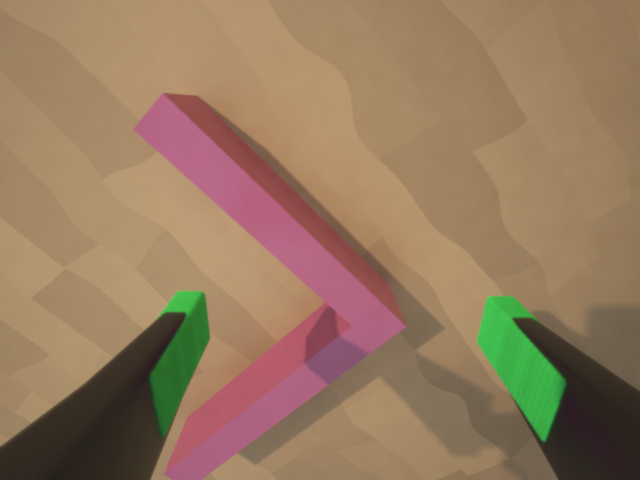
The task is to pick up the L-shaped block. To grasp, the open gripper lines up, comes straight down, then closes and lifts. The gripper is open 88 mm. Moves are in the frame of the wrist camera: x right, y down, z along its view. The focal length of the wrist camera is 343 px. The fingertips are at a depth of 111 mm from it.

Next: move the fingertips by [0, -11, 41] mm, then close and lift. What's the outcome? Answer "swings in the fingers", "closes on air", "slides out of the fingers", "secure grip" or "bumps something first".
secure grip

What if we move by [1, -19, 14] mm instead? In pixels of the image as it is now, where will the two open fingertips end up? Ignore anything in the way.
[223, 253] and [465, 258]

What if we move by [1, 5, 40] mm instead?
[241, 306] and [441, 310]

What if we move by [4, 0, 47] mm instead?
[251, 293] and [442, 296]

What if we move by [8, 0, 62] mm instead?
[263, 288] and [438, 291]
